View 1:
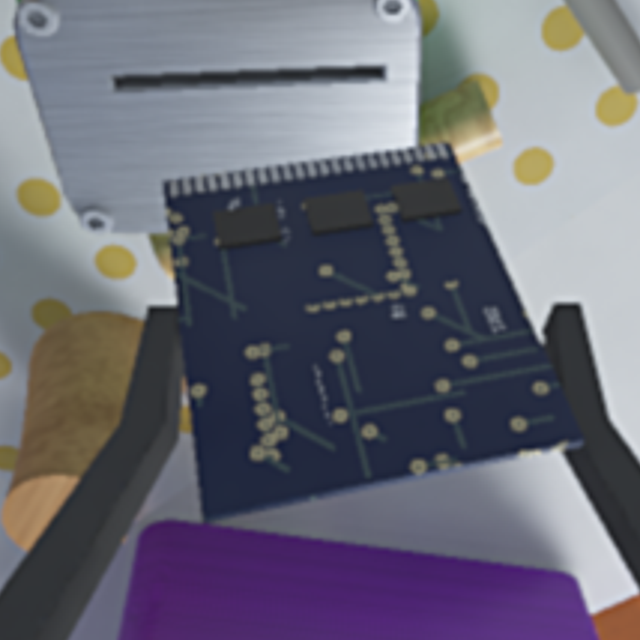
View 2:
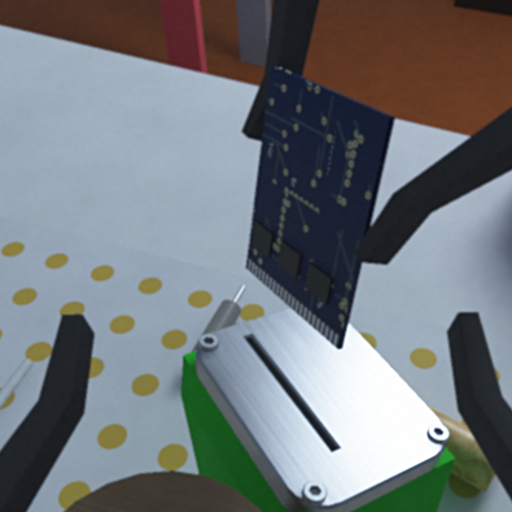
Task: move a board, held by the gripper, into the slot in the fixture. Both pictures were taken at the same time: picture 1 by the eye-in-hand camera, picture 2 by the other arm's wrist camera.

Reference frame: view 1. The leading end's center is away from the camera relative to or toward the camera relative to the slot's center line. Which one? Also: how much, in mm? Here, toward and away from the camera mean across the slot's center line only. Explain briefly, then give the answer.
View 1: leading end at [310, 163], slot at [249, 78]
View 2: leading end at [289, 305], slot at [288, 388]
Let g be the gap along the axis, d the offset away from view 1's camera, and s the offset to the right in view 1
s ≈ 10.5 mm
In view 1 it looks 12.6 mm out along the axis: 0.5 g + 0.86 d - 0.05 s = 12.6
In view 2 it looks -4.9 mm across the axis (right is positive): 0.8 d - 0.6 s = -4.9
Solving: g = 23.2 mm, d = 1.7 mm
=> away, 1.7 mm
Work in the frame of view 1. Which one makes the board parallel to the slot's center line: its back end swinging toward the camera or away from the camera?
toward
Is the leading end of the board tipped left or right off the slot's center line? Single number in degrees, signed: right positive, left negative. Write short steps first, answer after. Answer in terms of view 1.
Leading end at [310, 163]
50 mm back along its center line: [381, 413]
If it were straight, that would be at [319, 399]
The difference has a component of 64.4 px right
At about 7.91 px/mm, that's 64.4 / 7.91 = 8.1 mm
Its back end leans asin(8.1 / 50) = 9° that way, so its leading end points left
=> -9
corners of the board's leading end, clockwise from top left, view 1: [164, 179], [447, 140], [446, 148], [166, 187]
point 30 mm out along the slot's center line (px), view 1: [244, 177]
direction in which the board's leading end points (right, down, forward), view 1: [-0.23, -0.74, 0.63]
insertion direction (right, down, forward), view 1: [-0.08, -0.70, 0.71]
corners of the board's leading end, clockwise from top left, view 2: [246, 269], [250, 268], [341, 348], [337, 349]
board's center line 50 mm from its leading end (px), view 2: [319, 130]
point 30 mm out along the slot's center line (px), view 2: [306, 312]
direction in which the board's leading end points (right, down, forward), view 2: [-0.14, 0.85, 0.50]
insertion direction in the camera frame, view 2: [-0.15, 0.75, 0.65]
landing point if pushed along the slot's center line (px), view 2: [278, 362]
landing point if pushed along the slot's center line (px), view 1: [307, 89]
